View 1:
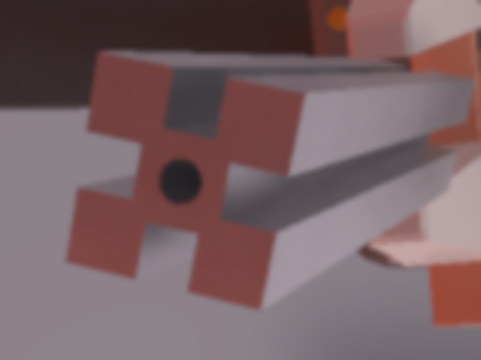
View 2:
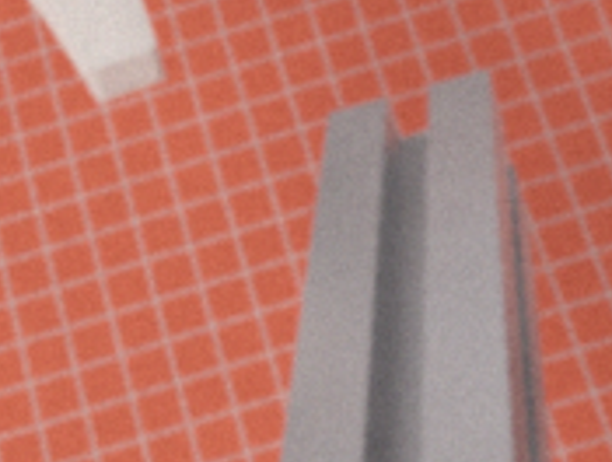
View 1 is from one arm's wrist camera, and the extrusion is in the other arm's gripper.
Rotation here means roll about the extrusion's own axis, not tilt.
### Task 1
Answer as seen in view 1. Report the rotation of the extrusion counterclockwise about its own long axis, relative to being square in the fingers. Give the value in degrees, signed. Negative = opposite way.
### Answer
-18
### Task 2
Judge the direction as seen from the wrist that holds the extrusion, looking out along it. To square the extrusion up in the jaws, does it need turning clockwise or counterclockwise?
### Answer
clockwise
